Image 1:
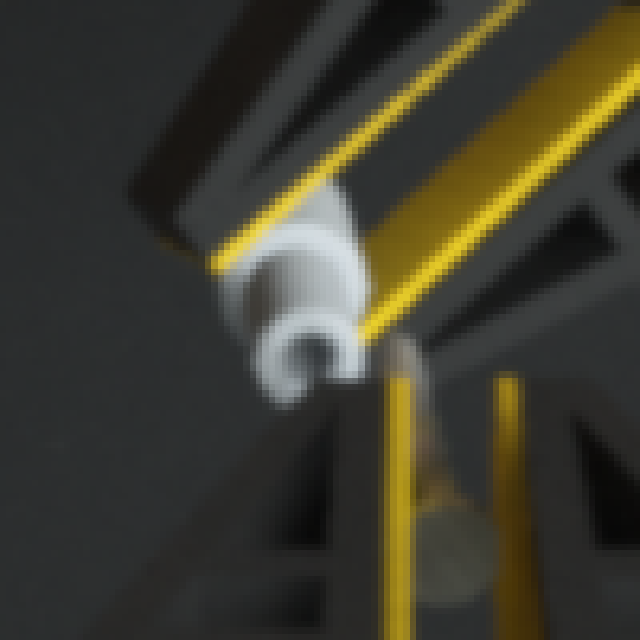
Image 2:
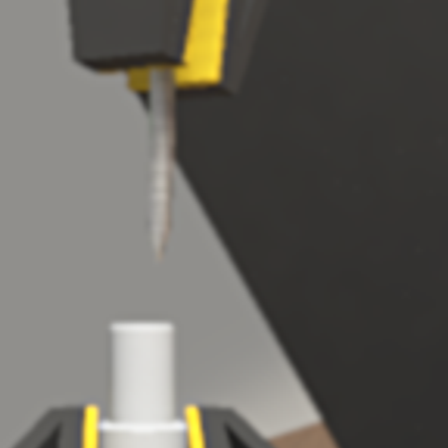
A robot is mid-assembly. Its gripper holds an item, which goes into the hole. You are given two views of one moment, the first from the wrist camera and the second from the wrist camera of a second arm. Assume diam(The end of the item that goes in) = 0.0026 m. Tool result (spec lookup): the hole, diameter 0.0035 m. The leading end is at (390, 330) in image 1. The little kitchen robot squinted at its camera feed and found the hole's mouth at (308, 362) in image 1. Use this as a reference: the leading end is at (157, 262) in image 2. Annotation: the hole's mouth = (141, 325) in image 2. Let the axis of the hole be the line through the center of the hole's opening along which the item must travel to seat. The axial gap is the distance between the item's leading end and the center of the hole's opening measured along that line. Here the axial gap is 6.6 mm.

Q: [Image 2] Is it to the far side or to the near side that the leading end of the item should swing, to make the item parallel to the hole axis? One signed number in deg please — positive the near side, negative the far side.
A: 0
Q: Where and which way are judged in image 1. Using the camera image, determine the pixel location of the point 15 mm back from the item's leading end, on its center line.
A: (417, 435)
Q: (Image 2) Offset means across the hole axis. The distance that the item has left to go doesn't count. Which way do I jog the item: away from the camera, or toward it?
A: away
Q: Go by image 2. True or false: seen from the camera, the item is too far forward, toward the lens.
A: True
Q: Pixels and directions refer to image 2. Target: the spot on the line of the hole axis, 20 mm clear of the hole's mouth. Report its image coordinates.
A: (141, 148)
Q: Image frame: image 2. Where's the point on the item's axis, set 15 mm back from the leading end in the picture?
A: (161, 124)
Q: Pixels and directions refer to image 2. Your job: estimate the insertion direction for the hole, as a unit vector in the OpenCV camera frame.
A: [0.00, 1.00, -0.10]
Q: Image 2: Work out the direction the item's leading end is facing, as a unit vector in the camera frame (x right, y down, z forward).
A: [-0.03, 0.99, -0.10]
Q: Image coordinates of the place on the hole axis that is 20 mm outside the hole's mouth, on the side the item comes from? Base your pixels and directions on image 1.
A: (341, 511)
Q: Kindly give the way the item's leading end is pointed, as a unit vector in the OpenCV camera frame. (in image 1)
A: [-0.11, -0.27, 0.96]
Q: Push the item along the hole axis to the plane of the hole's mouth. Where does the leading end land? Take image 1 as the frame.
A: (378, 288)
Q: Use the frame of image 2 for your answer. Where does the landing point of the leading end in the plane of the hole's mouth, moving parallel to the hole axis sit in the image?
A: (158, 323)
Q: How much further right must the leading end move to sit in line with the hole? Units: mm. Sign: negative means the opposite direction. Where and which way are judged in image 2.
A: -1.8
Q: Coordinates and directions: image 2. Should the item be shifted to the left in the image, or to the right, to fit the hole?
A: It should be shifted to the left.
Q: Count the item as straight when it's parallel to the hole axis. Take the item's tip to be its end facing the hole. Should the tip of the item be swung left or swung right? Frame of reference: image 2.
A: It should be swung right.
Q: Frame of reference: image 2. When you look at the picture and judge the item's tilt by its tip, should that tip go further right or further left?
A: The tip should go further right.
